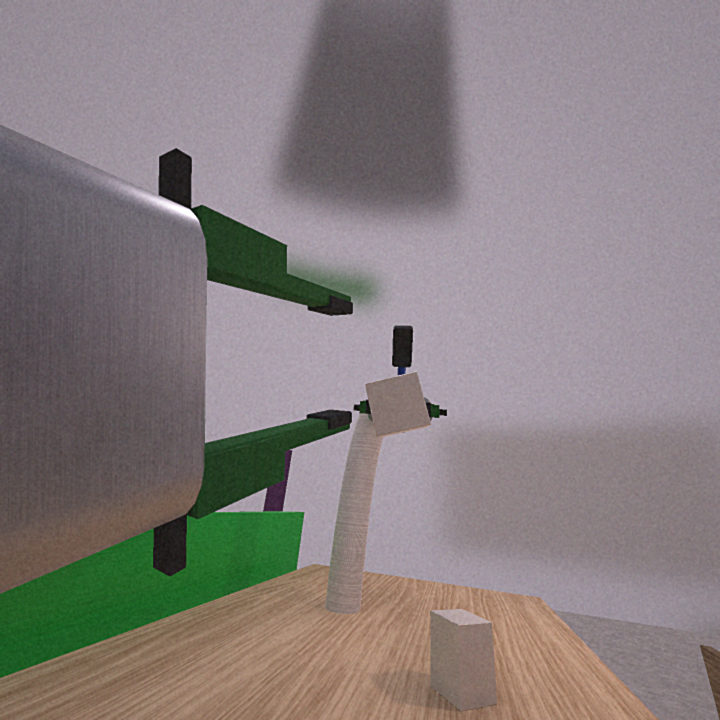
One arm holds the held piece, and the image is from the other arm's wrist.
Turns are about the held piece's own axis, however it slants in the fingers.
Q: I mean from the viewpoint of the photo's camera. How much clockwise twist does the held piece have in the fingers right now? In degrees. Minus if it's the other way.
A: -16.0
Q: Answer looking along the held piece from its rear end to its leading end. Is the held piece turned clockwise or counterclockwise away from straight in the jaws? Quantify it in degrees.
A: Clockwise, 16.0°
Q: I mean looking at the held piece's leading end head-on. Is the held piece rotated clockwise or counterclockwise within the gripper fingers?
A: Counterclockwise
